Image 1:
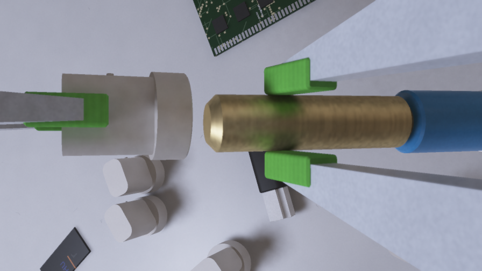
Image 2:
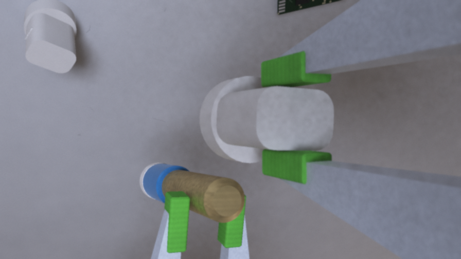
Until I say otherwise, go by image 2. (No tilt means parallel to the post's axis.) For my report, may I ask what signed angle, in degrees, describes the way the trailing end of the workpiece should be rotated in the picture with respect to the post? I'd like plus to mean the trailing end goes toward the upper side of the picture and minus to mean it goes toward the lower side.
+3°
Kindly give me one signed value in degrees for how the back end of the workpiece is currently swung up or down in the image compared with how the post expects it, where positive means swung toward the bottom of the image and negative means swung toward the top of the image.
+3°
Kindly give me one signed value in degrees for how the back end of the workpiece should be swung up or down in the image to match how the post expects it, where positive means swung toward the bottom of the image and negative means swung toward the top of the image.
-3°
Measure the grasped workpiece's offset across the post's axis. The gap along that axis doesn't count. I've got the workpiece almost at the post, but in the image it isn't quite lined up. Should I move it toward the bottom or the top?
bottom
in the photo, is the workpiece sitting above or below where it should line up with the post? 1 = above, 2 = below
1
